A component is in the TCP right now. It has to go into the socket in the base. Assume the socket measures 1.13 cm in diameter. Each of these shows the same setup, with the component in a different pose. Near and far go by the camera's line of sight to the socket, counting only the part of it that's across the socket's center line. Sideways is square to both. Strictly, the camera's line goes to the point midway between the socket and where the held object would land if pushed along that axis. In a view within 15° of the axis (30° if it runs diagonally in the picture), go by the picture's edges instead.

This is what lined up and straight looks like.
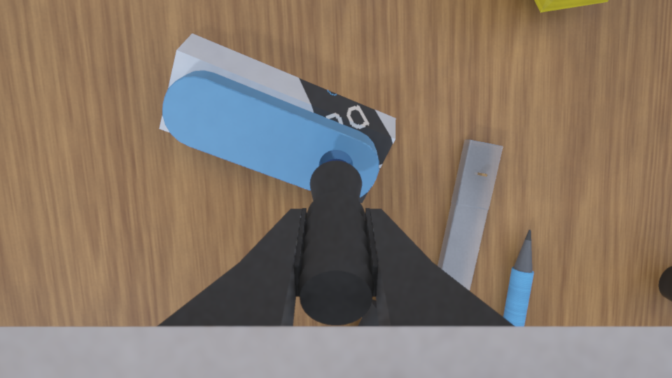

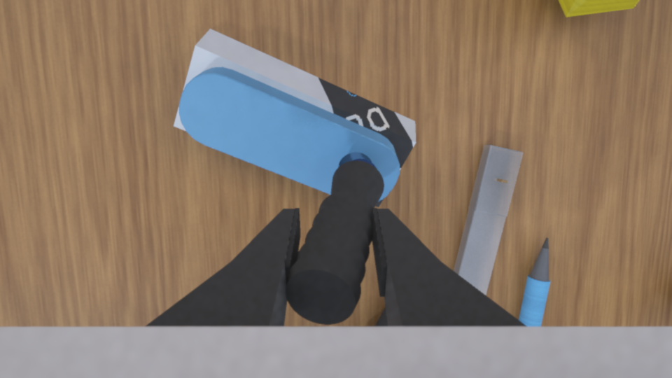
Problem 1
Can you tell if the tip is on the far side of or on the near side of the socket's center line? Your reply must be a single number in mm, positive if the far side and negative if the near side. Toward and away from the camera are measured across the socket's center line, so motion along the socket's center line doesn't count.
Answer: 0.6

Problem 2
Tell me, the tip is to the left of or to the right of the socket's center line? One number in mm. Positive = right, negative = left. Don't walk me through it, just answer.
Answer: 1.7

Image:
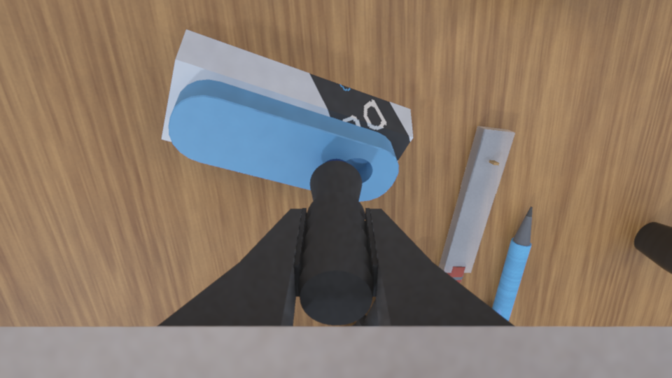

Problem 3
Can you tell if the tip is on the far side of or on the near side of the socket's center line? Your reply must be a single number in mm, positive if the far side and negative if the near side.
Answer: -2.0

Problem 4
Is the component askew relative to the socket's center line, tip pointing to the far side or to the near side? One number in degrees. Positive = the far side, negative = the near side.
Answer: 15

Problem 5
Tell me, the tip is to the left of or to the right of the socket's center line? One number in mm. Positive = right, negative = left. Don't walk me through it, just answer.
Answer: -6.2

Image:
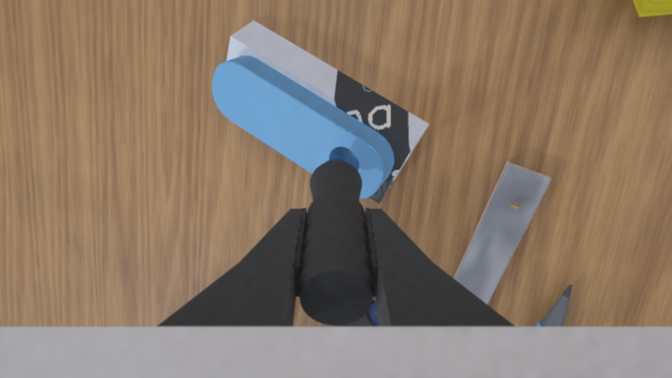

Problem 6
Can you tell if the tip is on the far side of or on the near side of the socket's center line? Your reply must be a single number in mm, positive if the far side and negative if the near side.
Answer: -1.3

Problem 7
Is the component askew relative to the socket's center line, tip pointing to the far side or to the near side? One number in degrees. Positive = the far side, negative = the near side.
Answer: 22

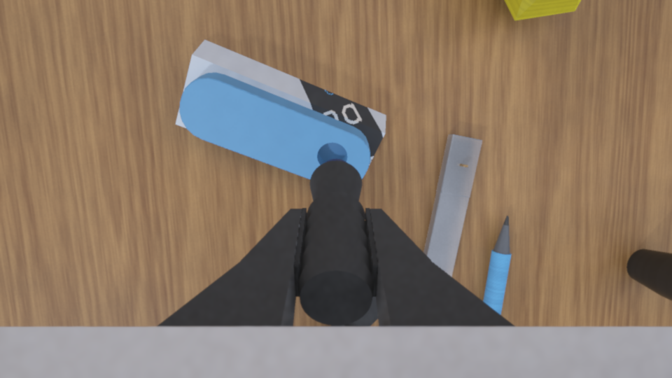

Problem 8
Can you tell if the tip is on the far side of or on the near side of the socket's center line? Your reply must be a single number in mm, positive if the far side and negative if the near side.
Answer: -4.0

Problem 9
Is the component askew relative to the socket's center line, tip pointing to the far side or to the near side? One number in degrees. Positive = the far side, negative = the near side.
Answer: 0

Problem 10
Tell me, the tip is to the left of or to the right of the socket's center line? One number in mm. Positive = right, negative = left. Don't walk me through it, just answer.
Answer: 1.3
